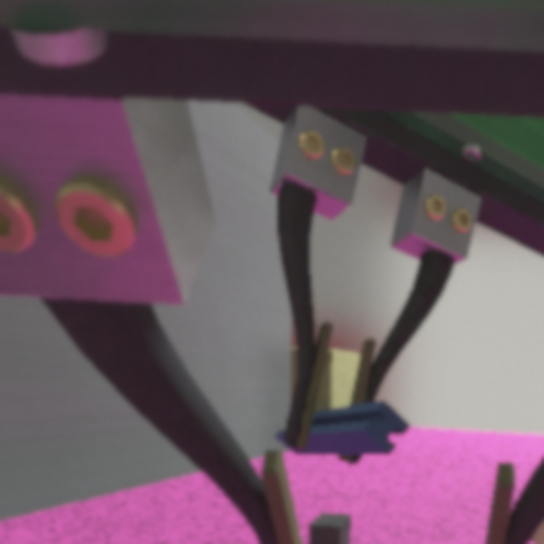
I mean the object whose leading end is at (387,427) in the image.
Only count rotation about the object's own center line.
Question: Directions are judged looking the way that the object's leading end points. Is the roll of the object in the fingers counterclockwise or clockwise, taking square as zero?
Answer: Counterclockwise

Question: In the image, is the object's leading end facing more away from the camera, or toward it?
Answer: Toward
